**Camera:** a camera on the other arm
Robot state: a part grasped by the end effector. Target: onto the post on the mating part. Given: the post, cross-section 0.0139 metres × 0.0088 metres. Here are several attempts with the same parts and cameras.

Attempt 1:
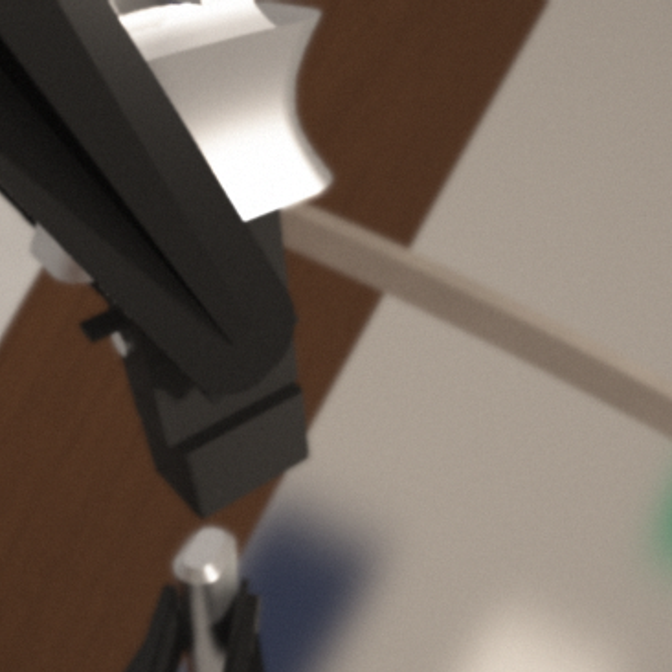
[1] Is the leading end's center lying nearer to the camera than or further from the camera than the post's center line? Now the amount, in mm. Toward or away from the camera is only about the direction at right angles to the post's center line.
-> nearer, 2 mm
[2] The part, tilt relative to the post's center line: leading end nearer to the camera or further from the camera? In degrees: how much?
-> further, 3°
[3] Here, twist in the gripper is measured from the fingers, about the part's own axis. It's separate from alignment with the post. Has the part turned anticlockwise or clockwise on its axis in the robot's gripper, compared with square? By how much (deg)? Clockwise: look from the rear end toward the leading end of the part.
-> 0°
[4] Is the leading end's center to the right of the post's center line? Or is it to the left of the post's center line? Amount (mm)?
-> right, 5 mm
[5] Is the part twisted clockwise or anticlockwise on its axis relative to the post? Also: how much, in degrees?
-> clockwise, 34°
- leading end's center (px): (231, 462)
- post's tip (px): (204, 547)

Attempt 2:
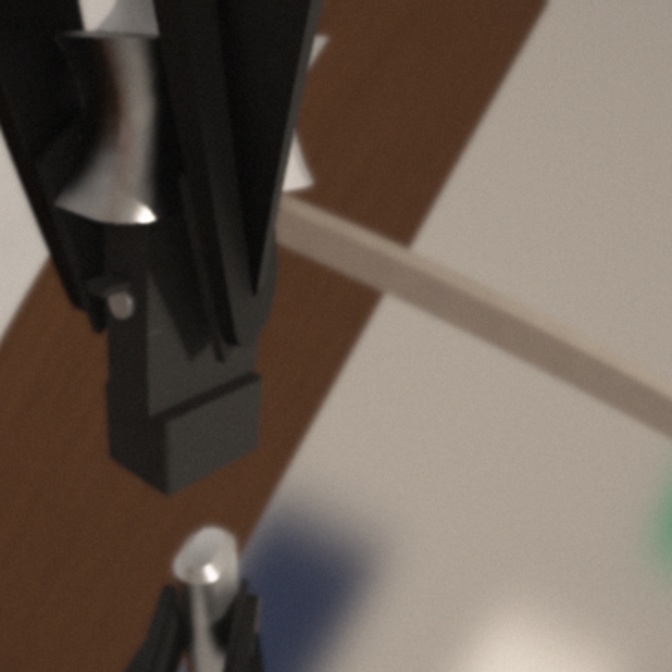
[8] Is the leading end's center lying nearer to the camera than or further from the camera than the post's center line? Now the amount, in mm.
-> further, 3 mm
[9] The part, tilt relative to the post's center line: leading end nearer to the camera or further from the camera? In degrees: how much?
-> nearer, 6°
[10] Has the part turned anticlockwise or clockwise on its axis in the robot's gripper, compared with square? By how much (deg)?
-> clockwise, 21°
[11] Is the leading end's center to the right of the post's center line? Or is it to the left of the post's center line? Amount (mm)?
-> left, 2 mm
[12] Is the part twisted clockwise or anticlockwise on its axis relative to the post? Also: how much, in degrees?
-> clockwise, 21°
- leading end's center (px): (183, 452)
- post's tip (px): (204, 547)

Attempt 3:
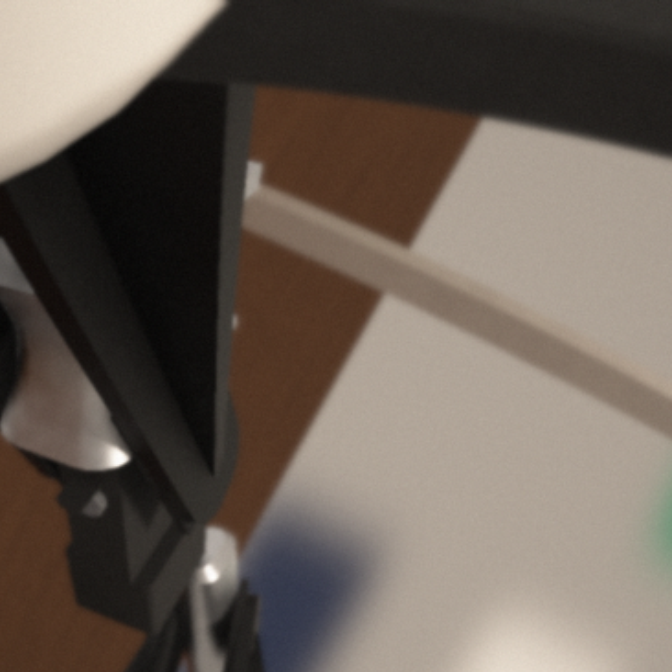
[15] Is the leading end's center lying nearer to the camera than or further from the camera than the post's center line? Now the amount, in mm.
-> nearer, 7 mm
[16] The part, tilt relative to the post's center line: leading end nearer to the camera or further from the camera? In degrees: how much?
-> further, 4°
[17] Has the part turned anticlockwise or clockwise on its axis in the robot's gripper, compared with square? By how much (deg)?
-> 0°
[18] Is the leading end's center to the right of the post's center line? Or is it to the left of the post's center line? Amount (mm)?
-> left, 11 mm
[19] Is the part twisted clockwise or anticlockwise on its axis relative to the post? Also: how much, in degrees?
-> 0°
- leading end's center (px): (142, 576)
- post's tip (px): (204, 547)

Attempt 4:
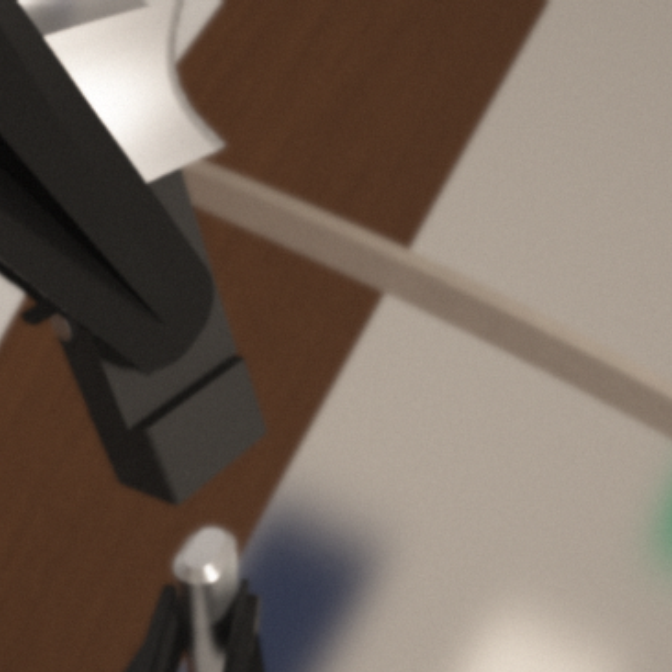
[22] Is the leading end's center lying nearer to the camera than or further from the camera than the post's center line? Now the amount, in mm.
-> nearer, 2 mm
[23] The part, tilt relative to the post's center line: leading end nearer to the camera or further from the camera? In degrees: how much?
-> nearer, 9°
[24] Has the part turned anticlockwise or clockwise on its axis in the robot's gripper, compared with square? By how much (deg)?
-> anticlockwise, 1°
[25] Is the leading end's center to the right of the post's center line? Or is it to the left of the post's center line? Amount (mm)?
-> left, 1 mm
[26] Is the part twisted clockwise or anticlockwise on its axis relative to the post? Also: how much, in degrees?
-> clockwise, 20°
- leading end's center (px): (192, 458)
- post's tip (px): (204, 547)

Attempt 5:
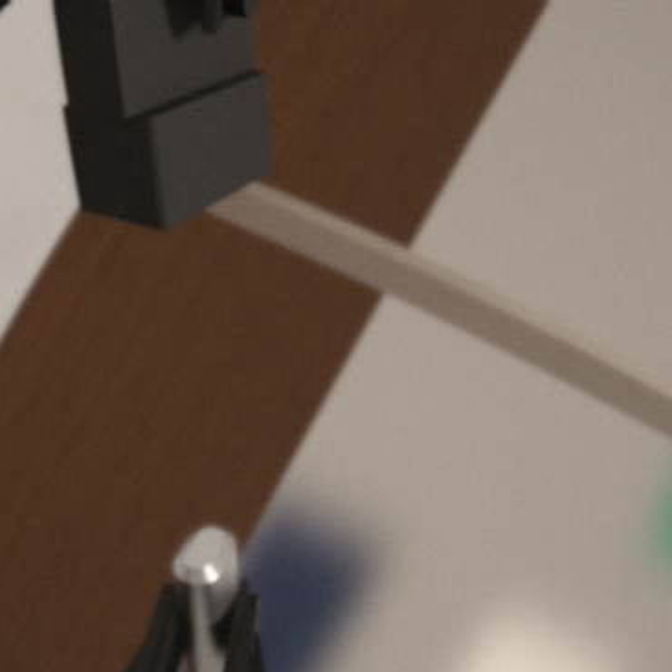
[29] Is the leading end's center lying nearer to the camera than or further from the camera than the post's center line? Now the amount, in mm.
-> nearer, 3 mm
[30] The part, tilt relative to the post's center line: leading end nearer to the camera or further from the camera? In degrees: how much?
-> further, 2°
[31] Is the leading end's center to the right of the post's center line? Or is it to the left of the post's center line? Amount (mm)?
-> left, 1 mm
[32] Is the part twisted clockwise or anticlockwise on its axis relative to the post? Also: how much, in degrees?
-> clockwise, 15°
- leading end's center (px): (177, 189)
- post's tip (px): (204, 547)

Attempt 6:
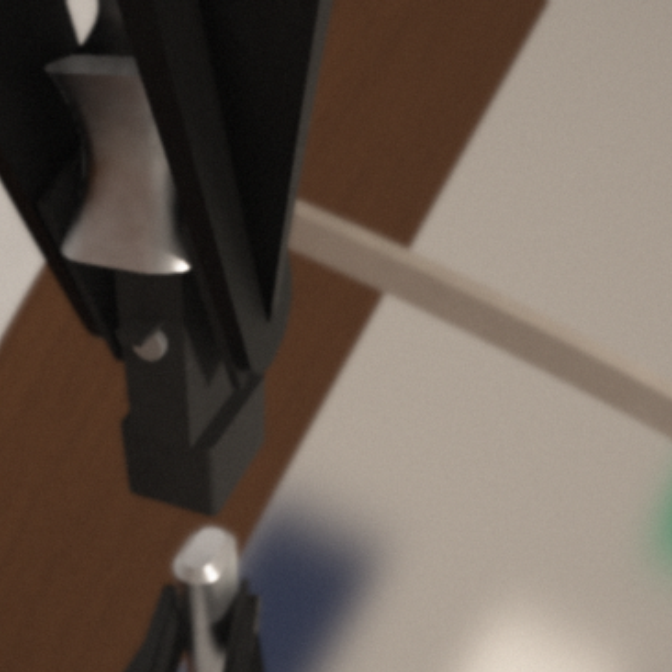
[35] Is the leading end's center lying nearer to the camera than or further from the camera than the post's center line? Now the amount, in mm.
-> 0 mm
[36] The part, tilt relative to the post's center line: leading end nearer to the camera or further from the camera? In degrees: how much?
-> 0°
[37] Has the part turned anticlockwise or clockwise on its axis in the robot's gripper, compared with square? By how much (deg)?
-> 0°
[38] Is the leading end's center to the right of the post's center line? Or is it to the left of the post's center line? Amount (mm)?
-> 0 mm
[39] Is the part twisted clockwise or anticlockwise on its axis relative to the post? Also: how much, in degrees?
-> 0°
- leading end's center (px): (198, 465)
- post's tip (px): (204, 547)

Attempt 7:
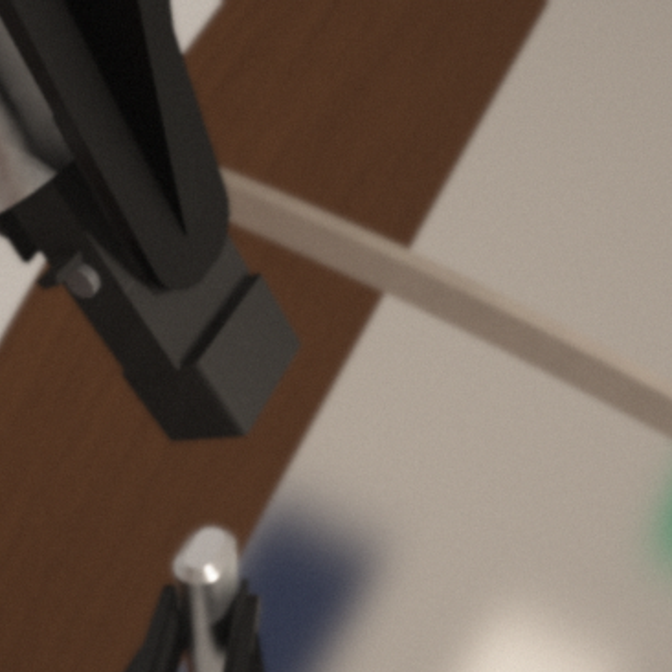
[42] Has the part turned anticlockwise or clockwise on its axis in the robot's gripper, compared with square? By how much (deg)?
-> anticlockwise, 10°
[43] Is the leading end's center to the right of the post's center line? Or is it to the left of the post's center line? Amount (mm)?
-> right, 6 mm
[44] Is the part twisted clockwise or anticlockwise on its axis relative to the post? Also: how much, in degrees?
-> clockwise, 5°
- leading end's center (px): (236, 392)
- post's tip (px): (204, 547)

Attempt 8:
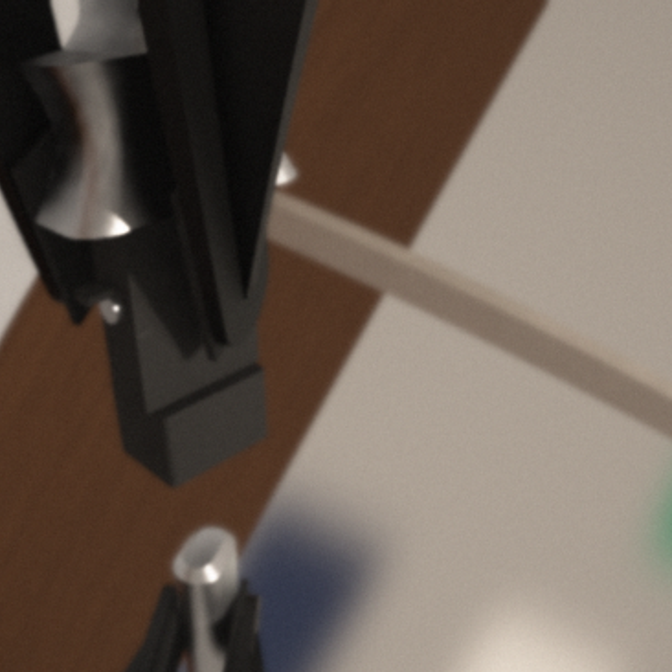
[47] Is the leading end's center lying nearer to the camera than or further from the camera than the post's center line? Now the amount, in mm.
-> further, 7 mm
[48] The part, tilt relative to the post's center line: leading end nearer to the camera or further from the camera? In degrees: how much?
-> nearer, 3°
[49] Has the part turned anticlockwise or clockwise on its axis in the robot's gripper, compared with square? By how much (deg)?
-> clockwise, 27°
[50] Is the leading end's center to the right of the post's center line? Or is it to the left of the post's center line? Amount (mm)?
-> 0 mm
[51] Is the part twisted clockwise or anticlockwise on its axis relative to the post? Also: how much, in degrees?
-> clockwise, 26°
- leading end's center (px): (195, 443)
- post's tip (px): (204, 547)
